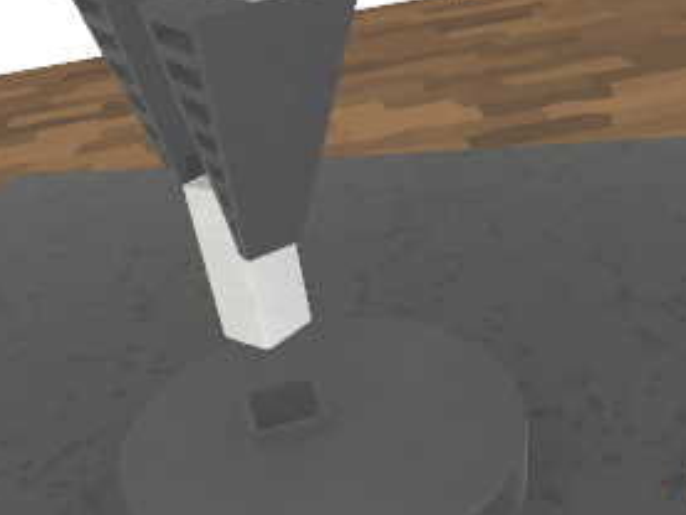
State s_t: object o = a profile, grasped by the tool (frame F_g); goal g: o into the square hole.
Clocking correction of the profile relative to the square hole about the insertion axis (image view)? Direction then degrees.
CW 35 deg
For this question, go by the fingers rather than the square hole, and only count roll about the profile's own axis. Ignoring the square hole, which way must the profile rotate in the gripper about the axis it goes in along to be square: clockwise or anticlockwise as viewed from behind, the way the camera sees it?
clockwise
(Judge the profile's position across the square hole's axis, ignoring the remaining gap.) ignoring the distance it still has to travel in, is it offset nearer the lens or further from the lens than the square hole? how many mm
further from the lens, 5 mm
